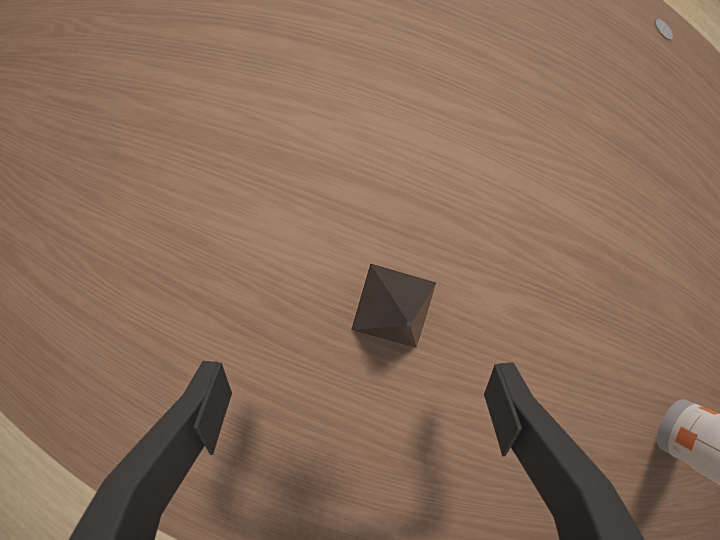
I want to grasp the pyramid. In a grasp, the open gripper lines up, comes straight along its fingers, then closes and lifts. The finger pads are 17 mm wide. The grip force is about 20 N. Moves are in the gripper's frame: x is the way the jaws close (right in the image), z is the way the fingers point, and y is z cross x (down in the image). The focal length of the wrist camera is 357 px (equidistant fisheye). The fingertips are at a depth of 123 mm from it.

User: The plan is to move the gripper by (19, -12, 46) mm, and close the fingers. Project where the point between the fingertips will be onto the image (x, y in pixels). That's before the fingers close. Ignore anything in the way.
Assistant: (401, 285)

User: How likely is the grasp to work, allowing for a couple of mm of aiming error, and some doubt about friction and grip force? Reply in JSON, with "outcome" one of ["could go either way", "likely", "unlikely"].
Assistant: {"outcome": "unlikely"}
